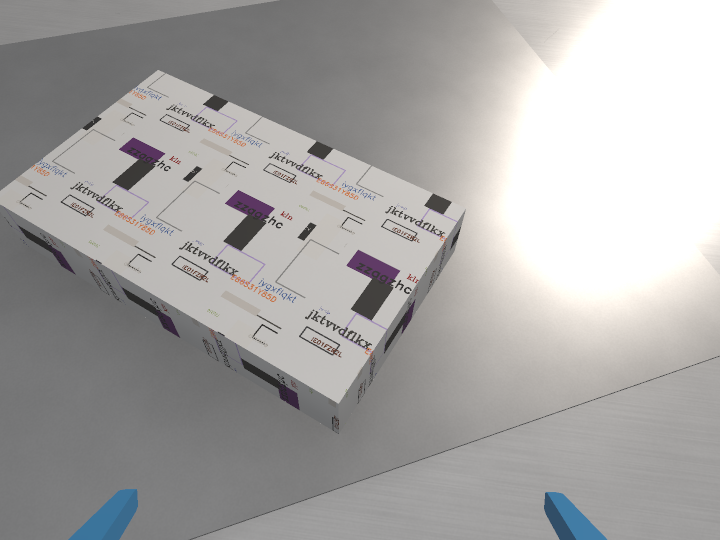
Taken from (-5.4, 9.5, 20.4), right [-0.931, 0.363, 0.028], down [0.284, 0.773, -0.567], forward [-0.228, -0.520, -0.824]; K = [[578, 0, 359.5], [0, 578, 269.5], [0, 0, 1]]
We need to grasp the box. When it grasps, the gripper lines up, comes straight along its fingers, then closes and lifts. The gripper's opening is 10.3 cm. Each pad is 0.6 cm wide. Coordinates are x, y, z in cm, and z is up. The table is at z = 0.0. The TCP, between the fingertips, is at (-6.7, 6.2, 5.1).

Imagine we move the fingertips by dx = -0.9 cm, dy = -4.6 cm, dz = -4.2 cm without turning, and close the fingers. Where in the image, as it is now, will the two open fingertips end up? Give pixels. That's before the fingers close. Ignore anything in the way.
(175, 389) and (463, 392)

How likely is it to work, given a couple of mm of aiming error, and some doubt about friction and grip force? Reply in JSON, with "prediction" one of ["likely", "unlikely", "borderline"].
{"prediction": "unlikely"}
